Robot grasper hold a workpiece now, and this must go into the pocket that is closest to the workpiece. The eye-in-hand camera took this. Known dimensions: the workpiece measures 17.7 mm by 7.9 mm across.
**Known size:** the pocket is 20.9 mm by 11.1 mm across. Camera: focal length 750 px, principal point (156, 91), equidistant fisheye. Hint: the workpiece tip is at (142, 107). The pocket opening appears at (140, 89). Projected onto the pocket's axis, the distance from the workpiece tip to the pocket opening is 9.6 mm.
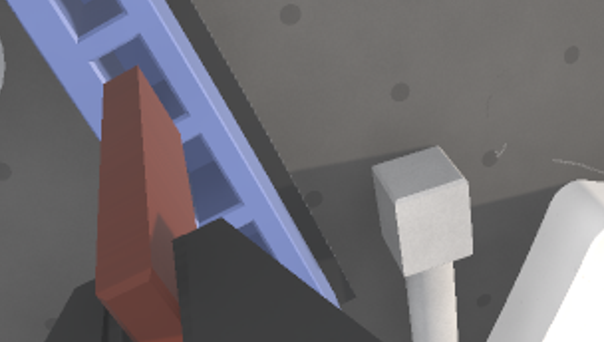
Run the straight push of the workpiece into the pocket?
Yes. It's lined up and straight, so push it straight in.
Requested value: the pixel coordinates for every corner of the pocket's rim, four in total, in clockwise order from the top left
(93, 62), (138, 37), (185, 114), (142, 138)
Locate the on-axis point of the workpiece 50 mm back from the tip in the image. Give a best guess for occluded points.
(153, 245)
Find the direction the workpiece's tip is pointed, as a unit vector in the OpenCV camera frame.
[-0.05, -0.38, 0.92]
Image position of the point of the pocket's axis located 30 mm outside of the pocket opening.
(144, 152)
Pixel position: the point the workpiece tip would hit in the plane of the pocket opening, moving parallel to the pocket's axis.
(141, 89)
